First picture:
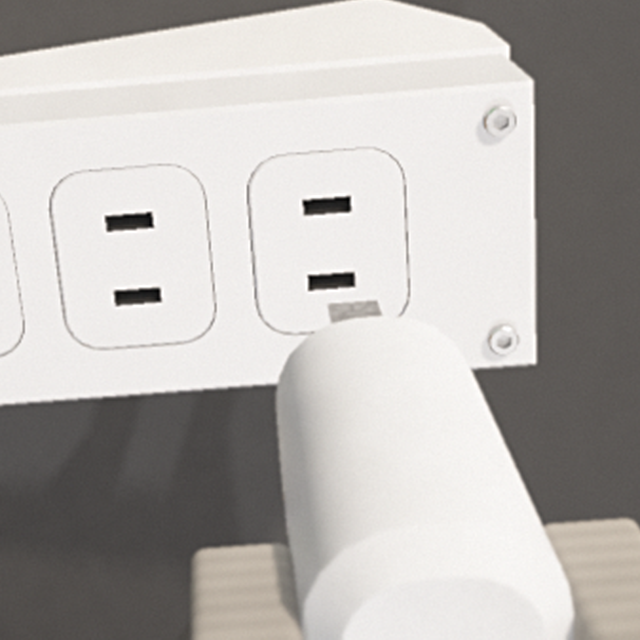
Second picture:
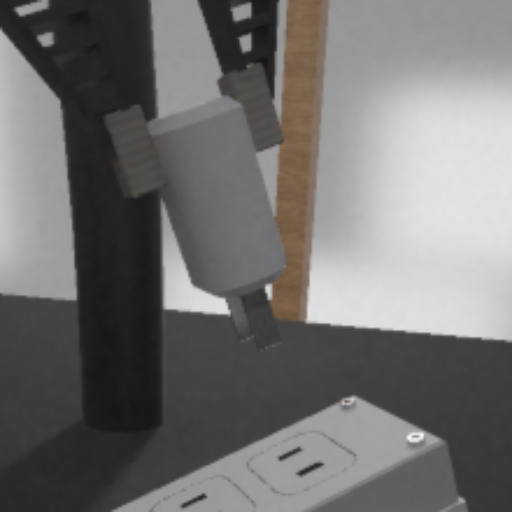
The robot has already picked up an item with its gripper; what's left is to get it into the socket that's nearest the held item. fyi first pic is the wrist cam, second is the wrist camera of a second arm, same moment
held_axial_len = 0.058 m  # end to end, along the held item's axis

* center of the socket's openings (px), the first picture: [329, 243]
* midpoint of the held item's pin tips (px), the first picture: [354, 351]
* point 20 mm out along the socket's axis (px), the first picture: [344, 297]
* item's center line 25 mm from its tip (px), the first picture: [383, 462]
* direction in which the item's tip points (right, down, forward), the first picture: [0.01, -0.28, 0.96]
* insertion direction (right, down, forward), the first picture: [0.01, -0.28, 0.96]
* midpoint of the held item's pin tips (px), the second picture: [260, 342]
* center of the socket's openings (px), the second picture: [299, 461]
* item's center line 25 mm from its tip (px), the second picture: [230, 249]
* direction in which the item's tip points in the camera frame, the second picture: [0.29, 0.86, 0.42]
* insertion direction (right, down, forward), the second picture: [0.29, 0.86, 0.42]
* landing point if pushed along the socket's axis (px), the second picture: [297, 461]
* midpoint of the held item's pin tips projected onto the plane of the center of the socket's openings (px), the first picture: [325, 242]
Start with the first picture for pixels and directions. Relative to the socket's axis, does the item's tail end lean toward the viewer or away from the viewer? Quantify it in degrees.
0°
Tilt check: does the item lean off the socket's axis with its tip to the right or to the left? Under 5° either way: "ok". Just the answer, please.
ok
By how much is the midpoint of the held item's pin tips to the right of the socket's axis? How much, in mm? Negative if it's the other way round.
-0.5
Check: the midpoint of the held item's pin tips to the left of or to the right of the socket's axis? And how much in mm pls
0.5 mm left
